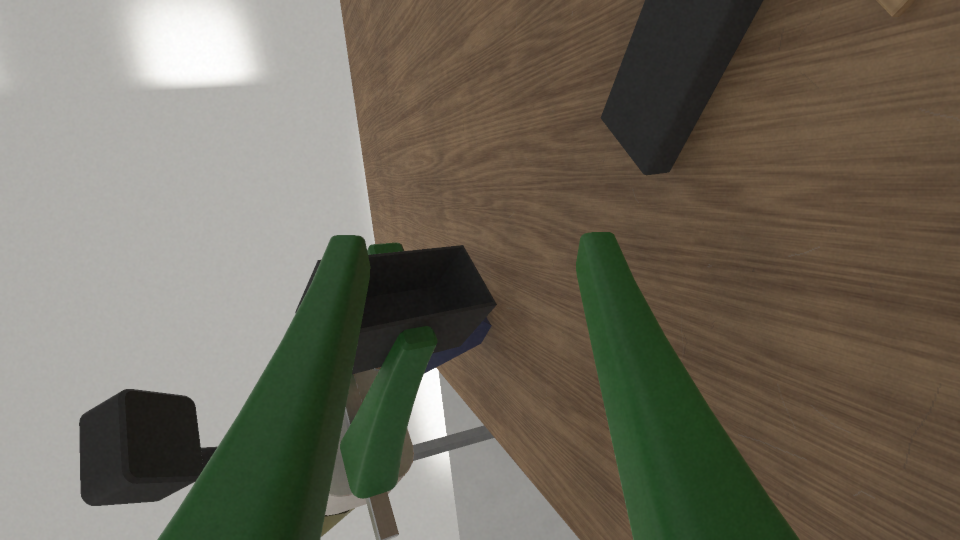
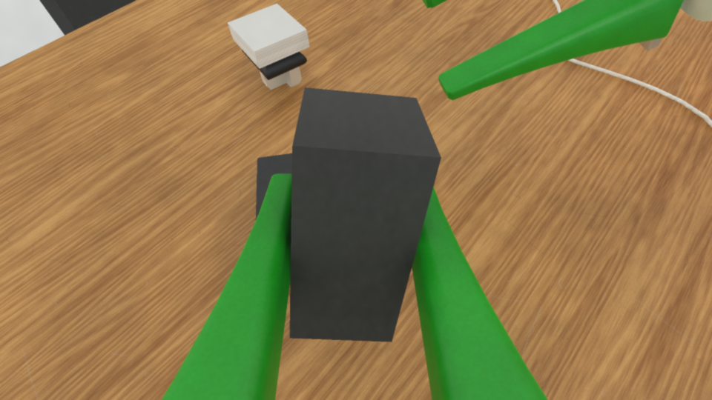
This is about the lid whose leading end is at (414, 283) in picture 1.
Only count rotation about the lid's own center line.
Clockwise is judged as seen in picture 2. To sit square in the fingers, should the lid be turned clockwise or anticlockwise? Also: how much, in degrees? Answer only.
Anticlockwise, 6 deg

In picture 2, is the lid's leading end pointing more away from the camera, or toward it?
Away
